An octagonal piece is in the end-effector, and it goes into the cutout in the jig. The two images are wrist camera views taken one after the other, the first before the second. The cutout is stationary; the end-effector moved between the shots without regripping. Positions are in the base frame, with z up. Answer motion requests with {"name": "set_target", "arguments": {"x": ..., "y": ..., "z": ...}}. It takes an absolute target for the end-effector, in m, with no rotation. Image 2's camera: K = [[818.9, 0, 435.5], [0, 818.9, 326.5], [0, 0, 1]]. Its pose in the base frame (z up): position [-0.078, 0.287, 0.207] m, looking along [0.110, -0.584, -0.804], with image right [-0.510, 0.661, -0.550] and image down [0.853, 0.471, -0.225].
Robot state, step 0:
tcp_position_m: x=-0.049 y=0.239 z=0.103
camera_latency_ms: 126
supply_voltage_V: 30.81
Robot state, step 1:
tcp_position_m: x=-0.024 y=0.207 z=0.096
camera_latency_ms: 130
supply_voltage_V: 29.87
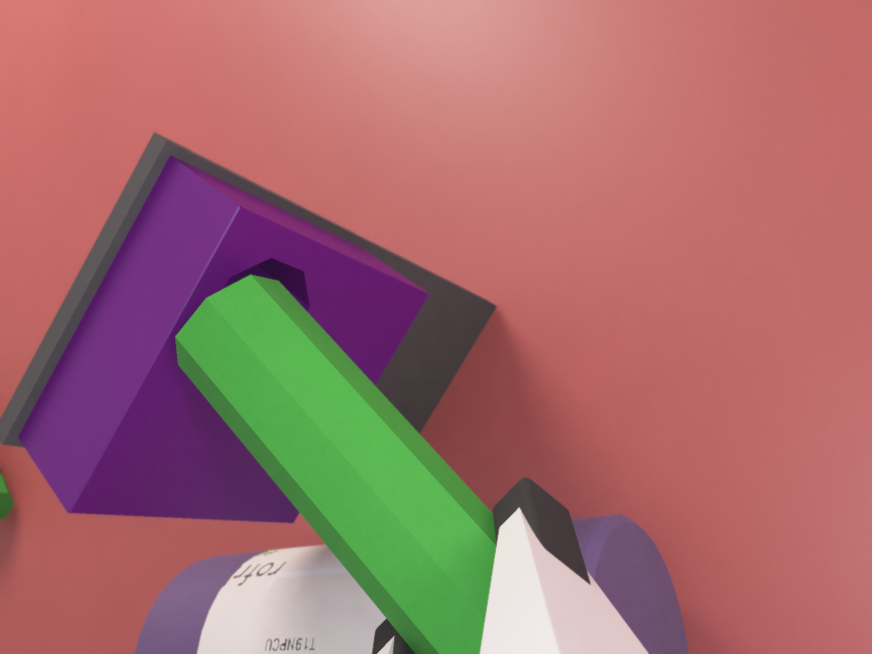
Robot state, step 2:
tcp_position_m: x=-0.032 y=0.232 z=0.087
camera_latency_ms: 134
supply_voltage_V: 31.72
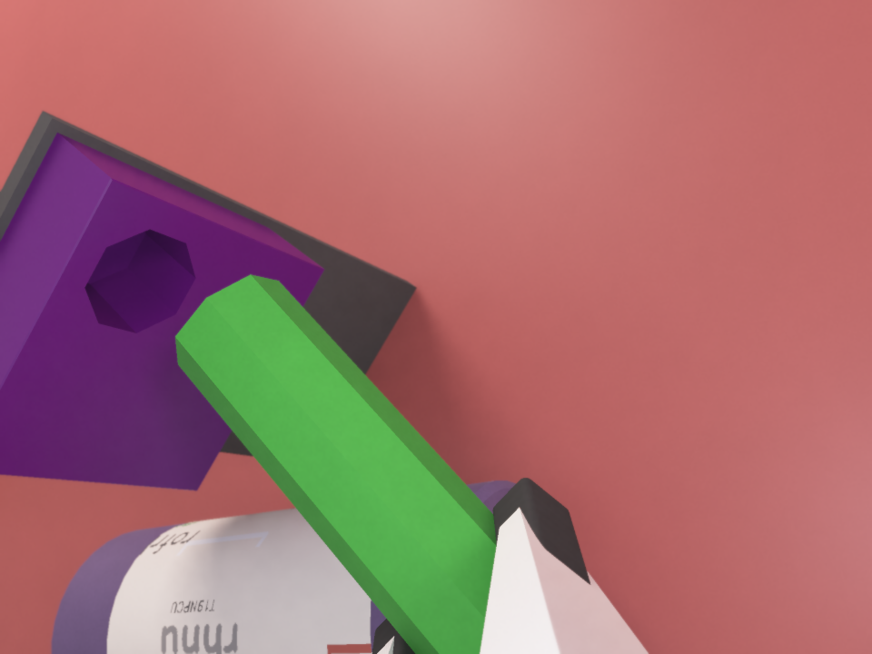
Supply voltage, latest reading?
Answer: 31.72 V
